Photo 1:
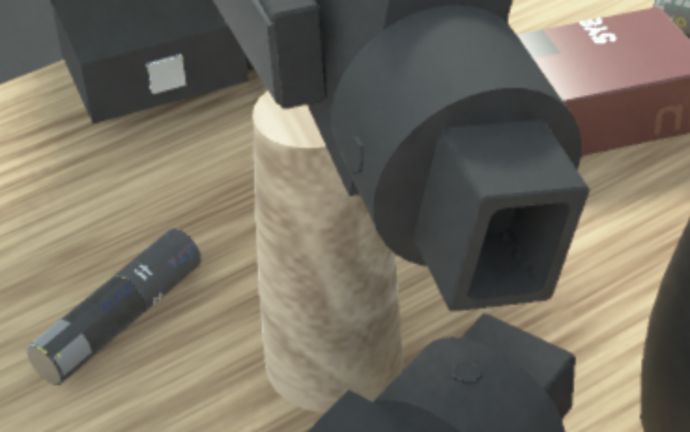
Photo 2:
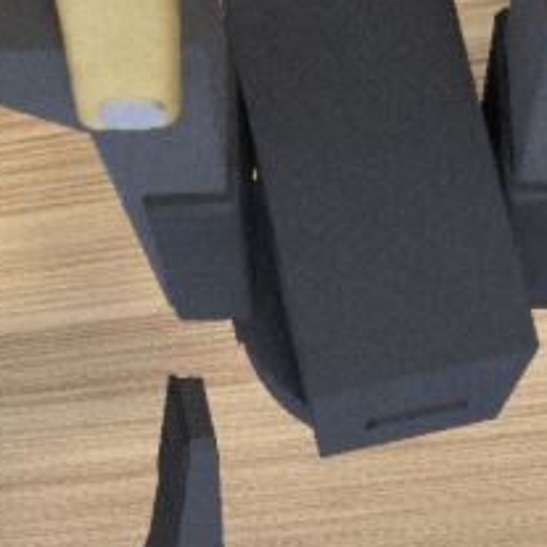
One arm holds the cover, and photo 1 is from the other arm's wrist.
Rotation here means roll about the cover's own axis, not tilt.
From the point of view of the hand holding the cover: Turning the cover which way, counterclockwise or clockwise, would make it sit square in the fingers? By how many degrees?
Clockwise, 11 degrees
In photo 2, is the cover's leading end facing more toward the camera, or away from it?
Away
